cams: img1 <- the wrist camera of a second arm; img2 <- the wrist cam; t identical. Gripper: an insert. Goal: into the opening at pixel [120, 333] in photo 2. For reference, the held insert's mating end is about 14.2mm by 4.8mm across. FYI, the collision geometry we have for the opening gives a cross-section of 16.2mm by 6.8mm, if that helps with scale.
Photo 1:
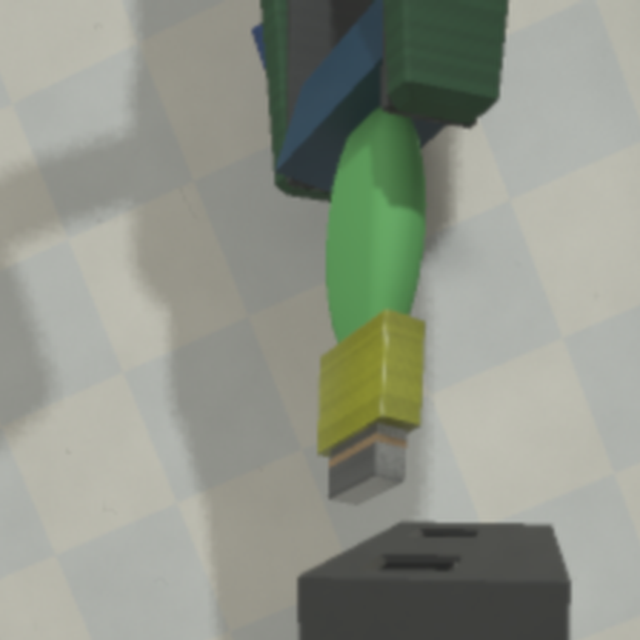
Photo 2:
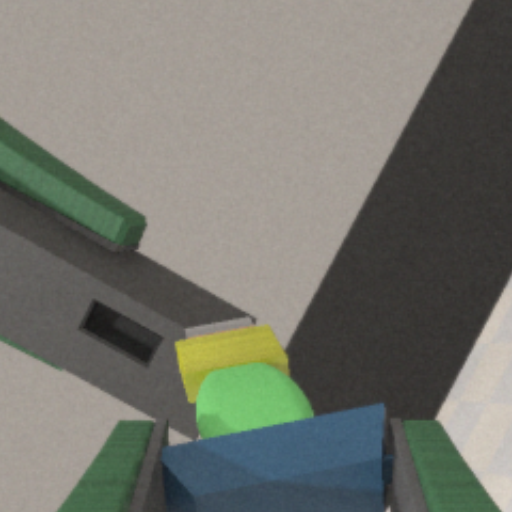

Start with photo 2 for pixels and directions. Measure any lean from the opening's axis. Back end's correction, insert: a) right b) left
b
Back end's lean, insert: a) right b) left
a
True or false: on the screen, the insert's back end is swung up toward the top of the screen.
False
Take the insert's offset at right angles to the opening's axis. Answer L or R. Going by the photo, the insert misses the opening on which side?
R
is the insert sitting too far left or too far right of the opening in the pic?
too far right
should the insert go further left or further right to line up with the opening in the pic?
further left
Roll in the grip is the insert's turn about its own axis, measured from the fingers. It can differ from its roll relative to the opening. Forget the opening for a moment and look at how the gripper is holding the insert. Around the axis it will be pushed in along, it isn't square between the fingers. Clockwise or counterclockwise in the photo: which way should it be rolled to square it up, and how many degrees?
clockwise, 6 degrees
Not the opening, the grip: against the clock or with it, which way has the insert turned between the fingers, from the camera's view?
against
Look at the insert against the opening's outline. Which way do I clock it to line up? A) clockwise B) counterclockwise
A
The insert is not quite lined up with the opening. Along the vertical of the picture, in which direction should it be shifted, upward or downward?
Downward
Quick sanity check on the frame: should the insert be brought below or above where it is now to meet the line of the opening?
Below
